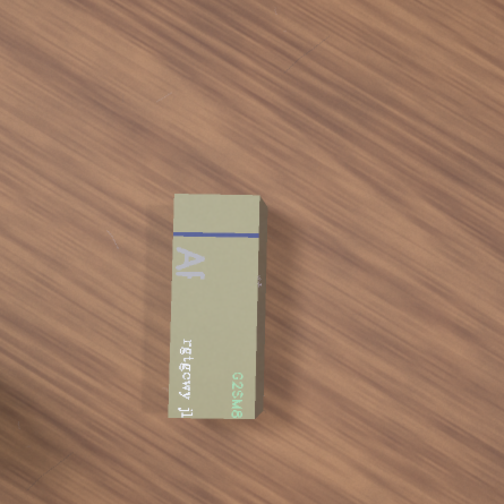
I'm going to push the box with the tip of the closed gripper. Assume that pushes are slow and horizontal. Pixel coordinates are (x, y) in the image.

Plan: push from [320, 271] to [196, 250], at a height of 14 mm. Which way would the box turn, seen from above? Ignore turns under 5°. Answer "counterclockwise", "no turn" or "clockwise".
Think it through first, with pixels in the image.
In the image, it goes mostly left.
The center of mass is at [220, 306].
The push's line passes above the center of mass.
Pushing left, above the center of mass, turns it counterclockwise.
Answer: counterclockwise
